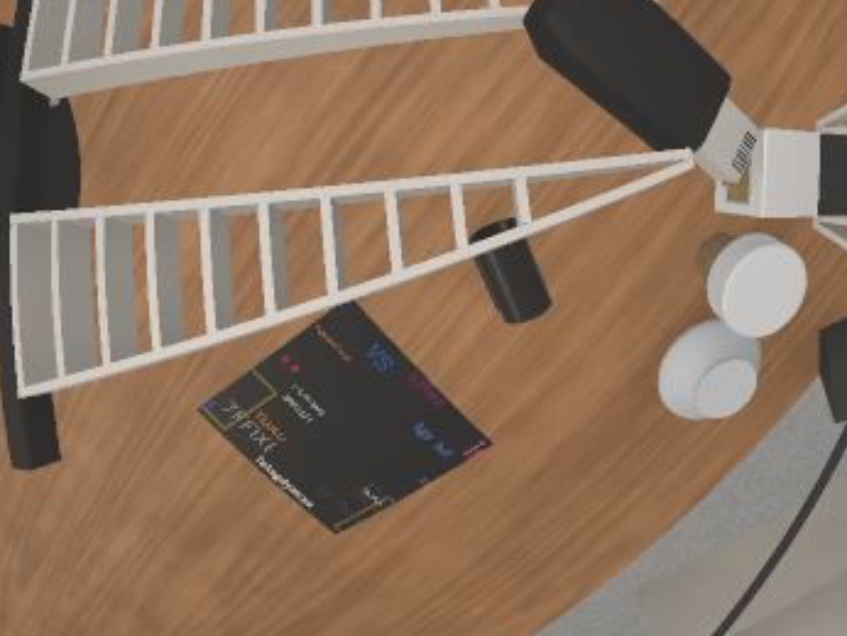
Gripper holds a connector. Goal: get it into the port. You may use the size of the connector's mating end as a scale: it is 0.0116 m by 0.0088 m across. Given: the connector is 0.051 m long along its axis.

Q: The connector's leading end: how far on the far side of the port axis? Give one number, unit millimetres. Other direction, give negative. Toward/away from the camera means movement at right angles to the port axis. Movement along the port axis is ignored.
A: -4
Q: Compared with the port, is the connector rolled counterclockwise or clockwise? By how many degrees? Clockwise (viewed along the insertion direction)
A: Clockwise, 2°
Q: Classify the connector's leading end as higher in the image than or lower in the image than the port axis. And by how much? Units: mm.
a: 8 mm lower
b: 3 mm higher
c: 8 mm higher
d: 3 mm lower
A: b
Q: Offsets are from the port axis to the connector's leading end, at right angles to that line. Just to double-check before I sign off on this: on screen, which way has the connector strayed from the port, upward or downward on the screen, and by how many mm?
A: Upward, 3 mm
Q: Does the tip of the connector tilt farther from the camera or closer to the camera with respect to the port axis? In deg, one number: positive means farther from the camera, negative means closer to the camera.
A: 10
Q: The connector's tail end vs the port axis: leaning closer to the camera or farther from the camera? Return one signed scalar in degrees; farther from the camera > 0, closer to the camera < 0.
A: -10
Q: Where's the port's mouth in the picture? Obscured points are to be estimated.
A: [738, 172]
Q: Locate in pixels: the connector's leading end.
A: [738, 156]
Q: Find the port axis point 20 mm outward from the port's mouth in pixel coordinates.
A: [657, 169]
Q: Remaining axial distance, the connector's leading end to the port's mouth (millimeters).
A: 3 mm
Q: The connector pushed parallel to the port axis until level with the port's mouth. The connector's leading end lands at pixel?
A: [750, 157]
